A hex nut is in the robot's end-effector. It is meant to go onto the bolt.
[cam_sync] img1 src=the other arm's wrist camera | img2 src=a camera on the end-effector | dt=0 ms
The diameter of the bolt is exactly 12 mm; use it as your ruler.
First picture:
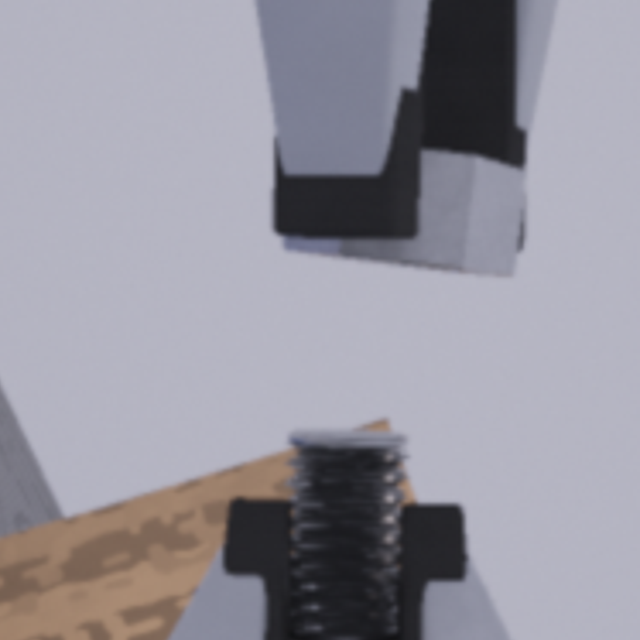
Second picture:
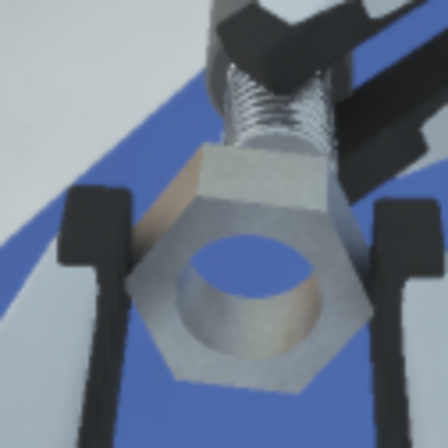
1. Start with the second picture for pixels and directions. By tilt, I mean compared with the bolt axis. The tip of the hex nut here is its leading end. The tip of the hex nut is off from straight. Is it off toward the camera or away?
away

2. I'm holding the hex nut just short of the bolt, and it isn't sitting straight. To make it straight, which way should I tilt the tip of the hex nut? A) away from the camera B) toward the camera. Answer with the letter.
B

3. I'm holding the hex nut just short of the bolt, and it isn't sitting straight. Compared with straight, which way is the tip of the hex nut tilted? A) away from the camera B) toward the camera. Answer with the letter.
A

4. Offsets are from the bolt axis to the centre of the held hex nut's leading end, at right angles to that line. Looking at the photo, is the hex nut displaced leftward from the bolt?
Yes

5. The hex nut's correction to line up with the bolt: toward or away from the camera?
Away

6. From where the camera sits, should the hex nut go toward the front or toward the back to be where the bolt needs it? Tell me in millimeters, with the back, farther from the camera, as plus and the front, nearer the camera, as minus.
+3.6 mm
